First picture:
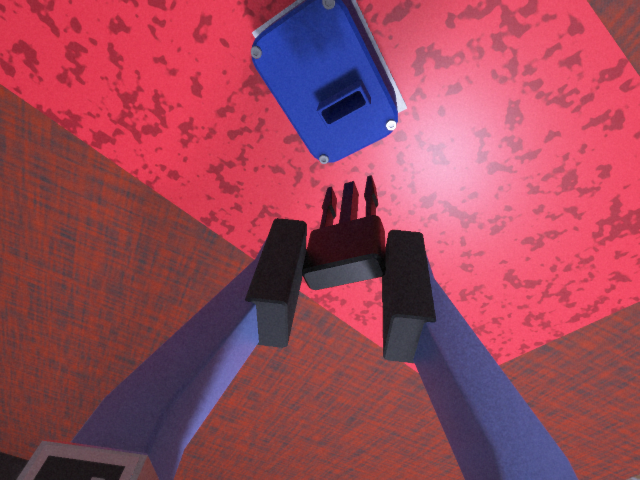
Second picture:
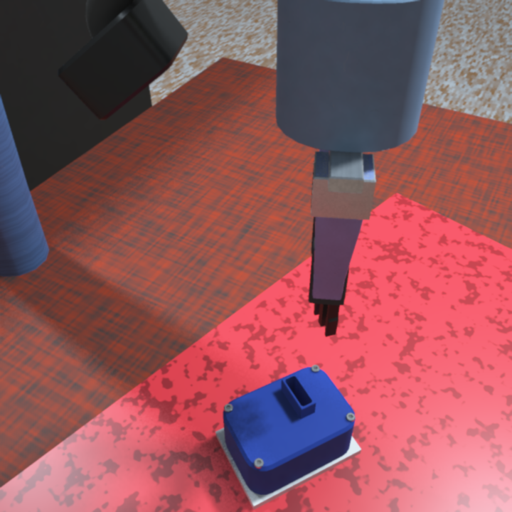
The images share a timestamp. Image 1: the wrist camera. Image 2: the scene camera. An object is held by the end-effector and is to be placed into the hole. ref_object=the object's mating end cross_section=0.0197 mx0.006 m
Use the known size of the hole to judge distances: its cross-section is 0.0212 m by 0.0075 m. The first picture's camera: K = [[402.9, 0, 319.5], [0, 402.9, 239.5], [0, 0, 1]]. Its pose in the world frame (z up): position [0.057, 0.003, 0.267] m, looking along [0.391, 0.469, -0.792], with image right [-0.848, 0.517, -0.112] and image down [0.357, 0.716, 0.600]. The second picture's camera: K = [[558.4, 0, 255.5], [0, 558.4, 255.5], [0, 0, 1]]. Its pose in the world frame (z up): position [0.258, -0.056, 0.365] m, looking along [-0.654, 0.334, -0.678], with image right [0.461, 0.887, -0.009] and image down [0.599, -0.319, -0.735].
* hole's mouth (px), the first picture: (343, 107)
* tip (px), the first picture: (351, 188)
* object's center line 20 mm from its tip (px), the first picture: (348, 217)
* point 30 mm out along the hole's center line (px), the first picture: (338, 132)
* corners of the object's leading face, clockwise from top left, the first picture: (327, 187), (371, 174), (376, 188), (332, 200)
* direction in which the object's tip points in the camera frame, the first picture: [0.11, -0.60, 0.79]
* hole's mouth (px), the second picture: (298, 390)
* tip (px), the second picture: (324, 323)
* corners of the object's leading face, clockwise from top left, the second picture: (313, 313), (323, 310), (336, 334), (325, 337)
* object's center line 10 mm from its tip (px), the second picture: (326, 311)
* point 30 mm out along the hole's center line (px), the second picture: (300, 360)
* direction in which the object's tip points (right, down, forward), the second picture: [0.01, 0.73, 0.68]
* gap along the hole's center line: 54.1 mm
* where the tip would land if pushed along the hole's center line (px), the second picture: (317, 381)
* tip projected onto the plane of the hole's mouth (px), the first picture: (357, 132)

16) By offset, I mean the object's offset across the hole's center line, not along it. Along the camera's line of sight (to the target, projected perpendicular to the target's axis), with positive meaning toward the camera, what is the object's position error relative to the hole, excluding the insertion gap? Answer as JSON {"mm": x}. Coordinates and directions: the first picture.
{"mm": -11.0}

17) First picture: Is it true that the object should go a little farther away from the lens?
No

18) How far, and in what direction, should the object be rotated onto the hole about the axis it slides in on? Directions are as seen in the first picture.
10 degrees counterclockwise

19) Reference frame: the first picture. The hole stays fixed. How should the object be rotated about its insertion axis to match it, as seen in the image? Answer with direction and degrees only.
counterclockwise 10 degrees

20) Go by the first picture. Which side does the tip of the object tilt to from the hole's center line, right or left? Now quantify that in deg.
0°

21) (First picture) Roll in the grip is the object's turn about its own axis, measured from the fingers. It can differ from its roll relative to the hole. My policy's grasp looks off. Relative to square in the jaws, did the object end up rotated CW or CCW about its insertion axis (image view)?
CCW

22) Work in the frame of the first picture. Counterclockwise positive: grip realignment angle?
-24°

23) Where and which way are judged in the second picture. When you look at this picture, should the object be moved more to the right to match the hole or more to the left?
left

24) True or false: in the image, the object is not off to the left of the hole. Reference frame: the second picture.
True
